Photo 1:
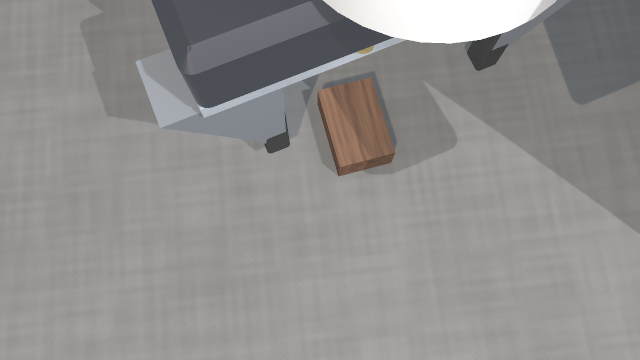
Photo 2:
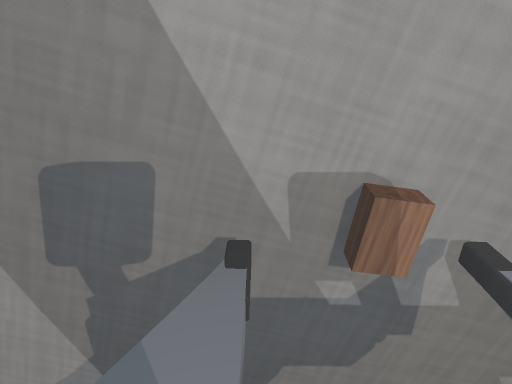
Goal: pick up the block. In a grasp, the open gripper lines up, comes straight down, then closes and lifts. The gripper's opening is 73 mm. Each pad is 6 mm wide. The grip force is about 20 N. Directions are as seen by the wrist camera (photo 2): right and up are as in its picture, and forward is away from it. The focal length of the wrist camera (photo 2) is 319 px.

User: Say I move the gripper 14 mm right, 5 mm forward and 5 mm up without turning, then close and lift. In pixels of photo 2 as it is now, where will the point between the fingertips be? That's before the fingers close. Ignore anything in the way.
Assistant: (390, 234)

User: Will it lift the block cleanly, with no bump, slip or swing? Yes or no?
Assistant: Yes

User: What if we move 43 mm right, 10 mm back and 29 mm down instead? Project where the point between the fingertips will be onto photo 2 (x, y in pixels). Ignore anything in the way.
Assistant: (501, 347)
